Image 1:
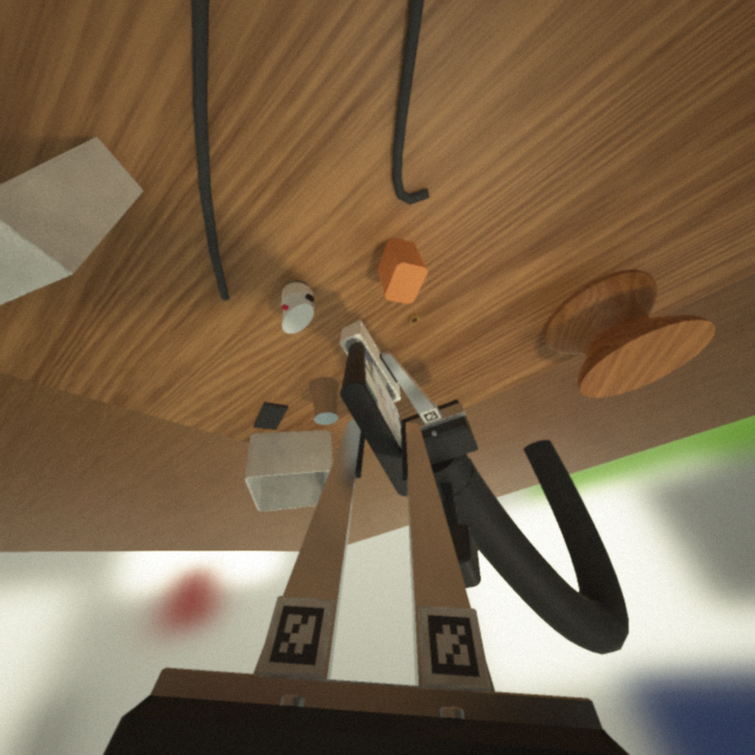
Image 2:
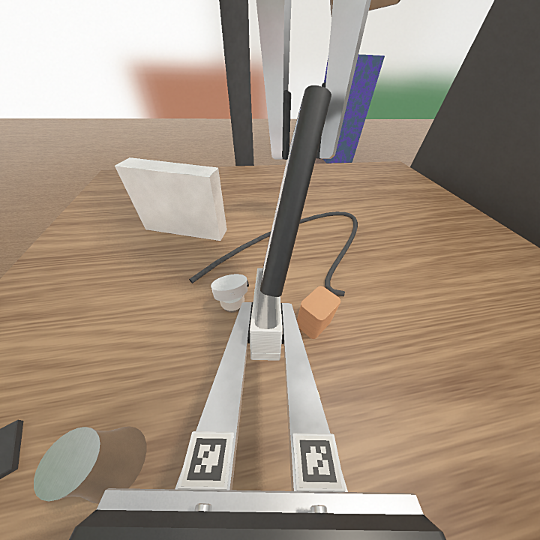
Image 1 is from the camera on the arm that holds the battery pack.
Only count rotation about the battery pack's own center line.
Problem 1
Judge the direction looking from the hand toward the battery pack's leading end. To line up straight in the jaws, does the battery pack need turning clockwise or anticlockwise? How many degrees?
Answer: Clockwise, 29 deg
